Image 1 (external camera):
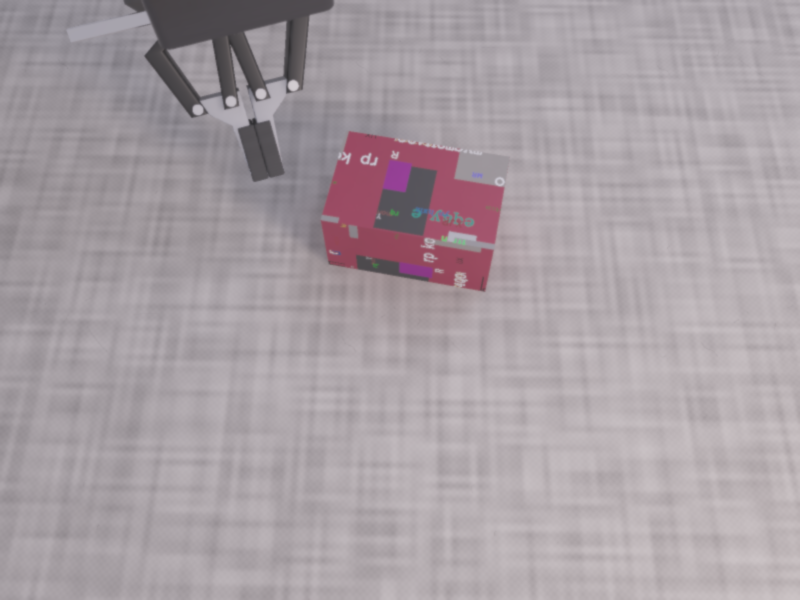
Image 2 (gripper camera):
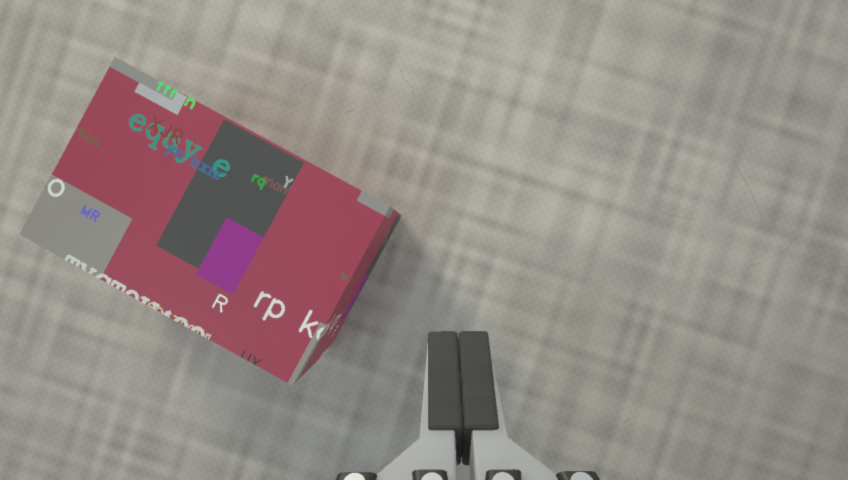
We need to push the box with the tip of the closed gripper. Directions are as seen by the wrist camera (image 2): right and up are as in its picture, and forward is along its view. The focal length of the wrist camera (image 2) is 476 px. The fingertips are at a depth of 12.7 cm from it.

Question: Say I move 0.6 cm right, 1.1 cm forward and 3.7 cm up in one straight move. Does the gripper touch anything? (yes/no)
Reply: no

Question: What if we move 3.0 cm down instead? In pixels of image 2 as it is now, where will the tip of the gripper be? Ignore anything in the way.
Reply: (457, 466)

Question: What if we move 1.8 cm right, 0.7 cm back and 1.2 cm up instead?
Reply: (530, 312)
